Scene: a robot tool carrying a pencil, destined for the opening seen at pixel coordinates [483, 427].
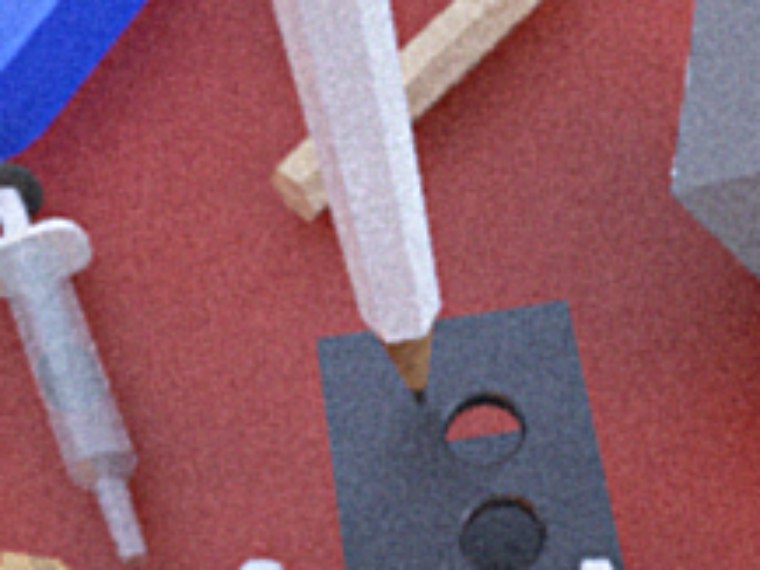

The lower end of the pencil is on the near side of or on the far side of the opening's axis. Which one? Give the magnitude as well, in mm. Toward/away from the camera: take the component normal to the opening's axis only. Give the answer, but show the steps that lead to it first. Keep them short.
Leading end at (421, 401), opening at (483, 427)
Gap along the axis ≈ 0.2 mm
Pushed straight in, it lands at (421, 402)
Its miss has a component of 34.4 px to the far side
Scale that way ≈ 6.86 px/mm
Offset = 34.4 / 6.86 = 5.0 mm
Final answer: 5.0 mm to the far side

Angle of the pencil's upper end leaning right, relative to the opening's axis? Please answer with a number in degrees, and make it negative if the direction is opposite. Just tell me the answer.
-1

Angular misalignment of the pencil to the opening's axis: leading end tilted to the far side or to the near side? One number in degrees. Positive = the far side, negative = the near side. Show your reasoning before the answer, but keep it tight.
If it were straight, the pencil would be seen about 31° from end-on
It's seen about 34° from end-on
Its upper end leans 34 - 31 = 3° to the far side, so its leading end points to the near side
Final answer: -3

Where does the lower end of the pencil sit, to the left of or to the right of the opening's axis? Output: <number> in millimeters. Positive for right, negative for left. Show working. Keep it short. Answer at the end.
Leading end at (421, 401), opening at (483, 427)
Gap along the axis ≈ 0.2 mm
Pushed straight in, it lands at (421, 402)
Its miss has a component of 57.5 px left
Scale that way ≈ 7.75 px/mm
Offset = 57.5 / 7.75 = 7.4 mm
Final answer: -7.4

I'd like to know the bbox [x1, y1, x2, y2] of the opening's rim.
[444, 393, 522, 463]

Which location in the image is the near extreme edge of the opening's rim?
(489, 462)

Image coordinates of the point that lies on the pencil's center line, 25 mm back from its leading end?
(391, 271)

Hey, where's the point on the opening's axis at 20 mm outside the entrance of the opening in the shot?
(474, 339)

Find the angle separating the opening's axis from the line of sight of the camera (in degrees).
29

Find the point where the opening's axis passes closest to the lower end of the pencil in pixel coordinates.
(483, 427)
